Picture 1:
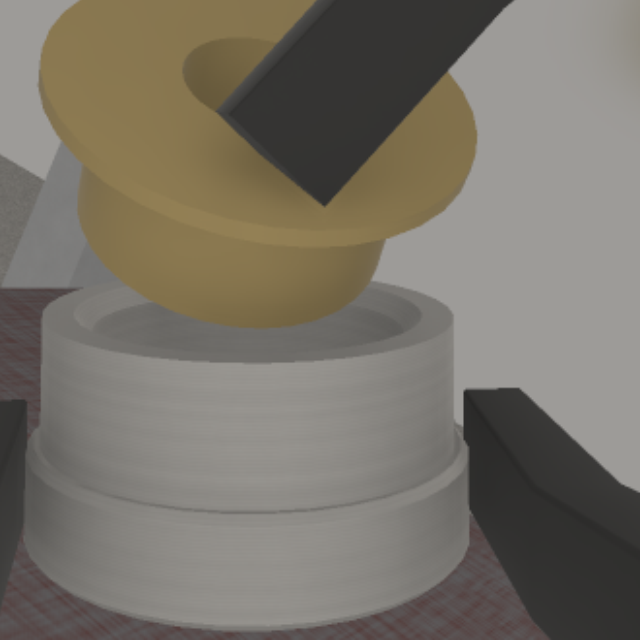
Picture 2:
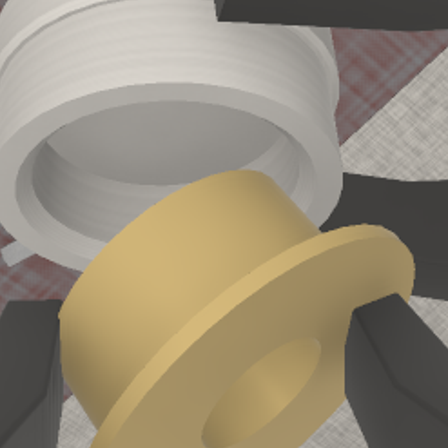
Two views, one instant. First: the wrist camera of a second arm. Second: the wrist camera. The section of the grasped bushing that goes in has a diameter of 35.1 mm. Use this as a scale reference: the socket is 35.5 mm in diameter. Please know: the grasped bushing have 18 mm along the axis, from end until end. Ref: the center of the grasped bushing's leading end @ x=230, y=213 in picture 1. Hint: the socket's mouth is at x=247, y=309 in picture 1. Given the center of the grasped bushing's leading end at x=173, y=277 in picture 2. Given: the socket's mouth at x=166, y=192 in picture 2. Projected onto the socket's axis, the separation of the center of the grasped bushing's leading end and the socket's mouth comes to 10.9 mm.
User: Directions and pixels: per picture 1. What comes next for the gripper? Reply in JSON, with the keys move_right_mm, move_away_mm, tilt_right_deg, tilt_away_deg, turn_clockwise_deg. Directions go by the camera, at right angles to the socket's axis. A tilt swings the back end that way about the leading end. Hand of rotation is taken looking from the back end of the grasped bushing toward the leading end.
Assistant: {"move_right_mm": 2.1, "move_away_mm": 1.1, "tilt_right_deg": -11, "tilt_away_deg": 31, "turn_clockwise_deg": 0}
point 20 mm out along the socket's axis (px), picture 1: x=248, y=132
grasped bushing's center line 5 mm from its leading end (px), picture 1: x=238, y=178
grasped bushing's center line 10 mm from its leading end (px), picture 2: x=220, y=338
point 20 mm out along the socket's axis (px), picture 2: x=170, y=339
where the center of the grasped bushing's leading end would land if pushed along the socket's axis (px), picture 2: x=170, y=201
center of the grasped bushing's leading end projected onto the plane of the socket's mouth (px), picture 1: x=229, y=311
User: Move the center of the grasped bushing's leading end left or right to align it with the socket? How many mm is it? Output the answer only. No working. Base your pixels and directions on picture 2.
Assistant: 1 mm left
